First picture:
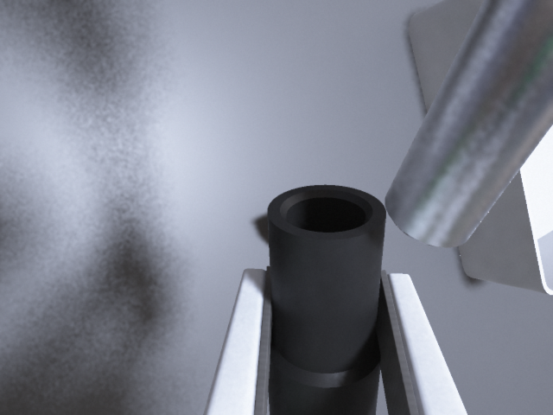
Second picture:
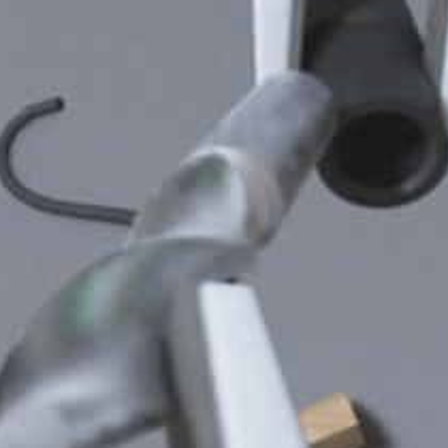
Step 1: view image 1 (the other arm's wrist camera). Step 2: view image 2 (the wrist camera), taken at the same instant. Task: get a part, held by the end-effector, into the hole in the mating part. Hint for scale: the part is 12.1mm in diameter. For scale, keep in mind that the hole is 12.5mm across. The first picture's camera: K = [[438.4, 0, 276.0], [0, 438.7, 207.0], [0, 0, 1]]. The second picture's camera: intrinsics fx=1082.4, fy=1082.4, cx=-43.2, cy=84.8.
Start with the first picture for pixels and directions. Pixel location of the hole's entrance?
[325, 209]

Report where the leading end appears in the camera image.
[423, 220]

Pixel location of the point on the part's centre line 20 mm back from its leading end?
[503, 89]

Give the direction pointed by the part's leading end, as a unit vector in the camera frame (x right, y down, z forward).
[-0.20, 0.72, 0.66]

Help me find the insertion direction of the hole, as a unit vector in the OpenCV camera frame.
[0.03, 0.89, 0.46]

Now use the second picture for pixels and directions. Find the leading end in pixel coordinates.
[293, 111]

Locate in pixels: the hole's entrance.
[382, 155]

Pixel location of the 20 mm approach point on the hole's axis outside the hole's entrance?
[405, 237]

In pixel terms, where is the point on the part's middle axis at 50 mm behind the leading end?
[208, 223]

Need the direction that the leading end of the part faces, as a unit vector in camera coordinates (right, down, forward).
[0.44, -0.20, 0.88]

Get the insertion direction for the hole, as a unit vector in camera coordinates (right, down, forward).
[0.19, -0.46, 0.87]

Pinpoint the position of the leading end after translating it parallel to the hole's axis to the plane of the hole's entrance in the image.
[292, 104]

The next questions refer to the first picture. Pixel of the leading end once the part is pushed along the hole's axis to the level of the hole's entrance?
[421, 233]

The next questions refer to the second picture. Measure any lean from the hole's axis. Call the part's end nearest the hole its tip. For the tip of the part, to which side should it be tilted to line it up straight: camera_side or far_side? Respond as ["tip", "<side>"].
["tip", "camera_side"]

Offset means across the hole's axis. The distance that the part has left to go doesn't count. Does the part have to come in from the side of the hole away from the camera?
No

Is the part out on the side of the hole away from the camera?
No

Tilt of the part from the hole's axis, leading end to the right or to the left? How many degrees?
right, 9.8 degrees

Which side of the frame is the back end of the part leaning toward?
Left

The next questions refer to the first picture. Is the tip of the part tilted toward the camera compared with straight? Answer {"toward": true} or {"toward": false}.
{"toward": false}

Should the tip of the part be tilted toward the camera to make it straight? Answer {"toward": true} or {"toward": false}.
{"toward": true}
